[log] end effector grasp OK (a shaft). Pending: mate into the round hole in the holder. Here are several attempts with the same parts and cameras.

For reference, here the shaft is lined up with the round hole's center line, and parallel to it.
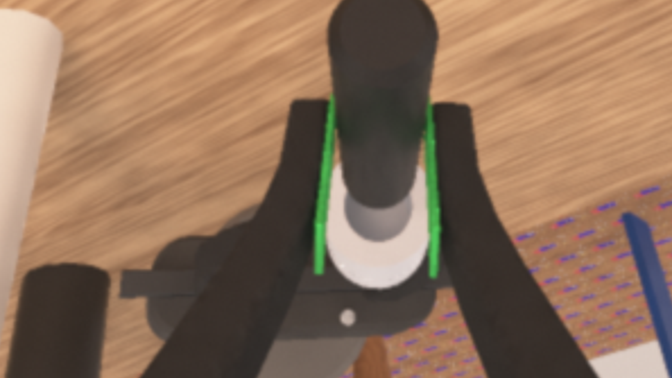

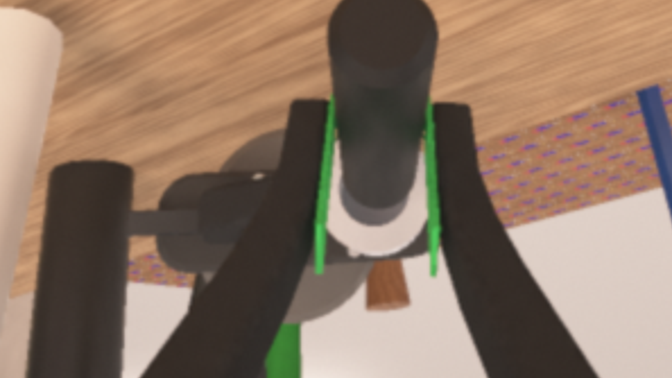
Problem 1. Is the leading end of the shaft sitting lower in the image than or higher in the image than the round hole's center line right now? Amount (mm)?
Higher, 1.5 mm
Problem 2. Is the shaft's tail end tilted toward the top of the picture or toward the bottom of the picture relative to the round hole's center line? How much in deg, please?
Up, 9°
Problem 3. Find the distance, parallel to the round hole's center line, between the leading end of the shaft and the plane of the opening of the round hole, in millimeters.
Hard to tell from nearly end-on: roughly 16 to 38 mm. A look from the side would settle it.

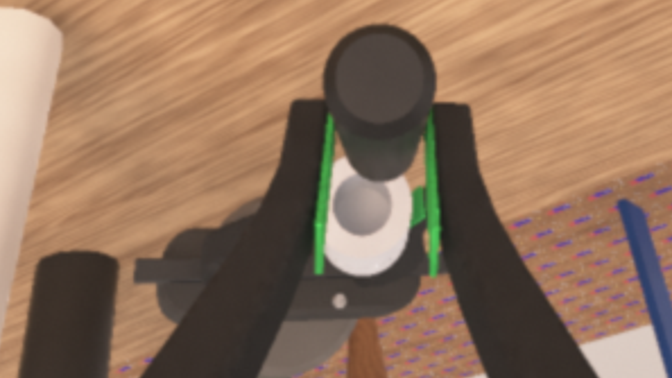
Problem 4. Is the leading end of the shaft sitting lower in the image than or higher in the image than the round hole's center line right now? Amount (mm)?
Lower, 0.9 mm
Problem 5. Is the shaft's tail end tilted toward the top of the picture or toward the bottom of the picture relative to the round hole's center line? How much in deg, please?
Down, 9°
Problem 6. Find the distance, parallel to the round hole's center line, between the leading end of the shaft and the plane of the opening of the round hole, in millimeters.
Hard to tell from nearly end-on: roughly 58 to 85 mm. A look from the side would settle it.

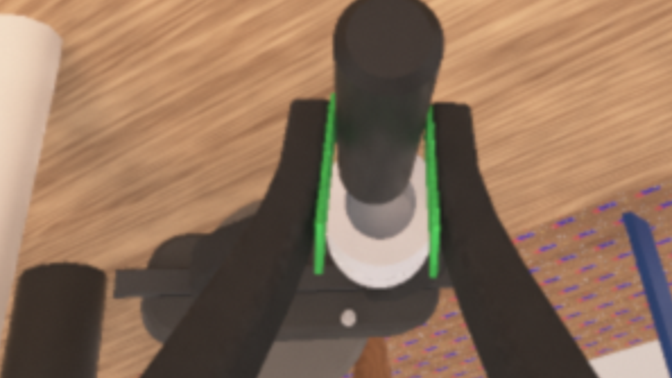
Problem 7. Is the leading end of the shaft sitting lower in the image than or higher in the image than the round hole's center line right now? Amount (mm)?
Higher, 2.1 mm
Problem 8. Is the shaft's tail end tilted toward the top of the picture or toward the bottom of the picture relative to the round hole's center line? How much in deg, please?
Down, 2°
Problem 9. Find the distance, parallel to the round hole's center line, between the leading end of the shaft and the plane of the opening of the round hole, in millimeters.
Hard to tell from nearly end-on: roughly 17 to 39 mm. A look from the side would settle it.
